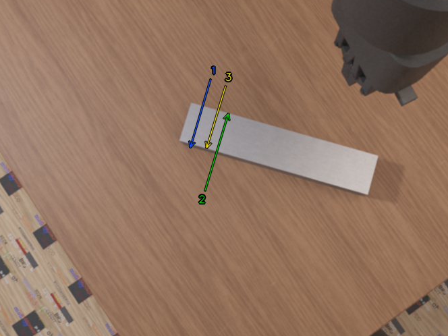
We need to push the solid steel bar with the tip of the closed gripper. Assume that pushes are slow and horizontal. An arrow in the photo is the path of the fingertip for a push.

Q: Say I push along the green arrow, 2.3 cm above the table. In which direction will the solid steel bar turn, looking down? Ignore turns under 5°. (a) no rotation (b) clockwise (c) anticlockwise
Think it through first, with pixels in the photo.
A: The push goes from [205, 190] to [228, 113].
In the photo, it goes mostly up.
The center of mass is at [278, 150].
The push's line passes left of the center of mass.
Pushing up, left of the center of mass, turns it clockwise.
Answer: b
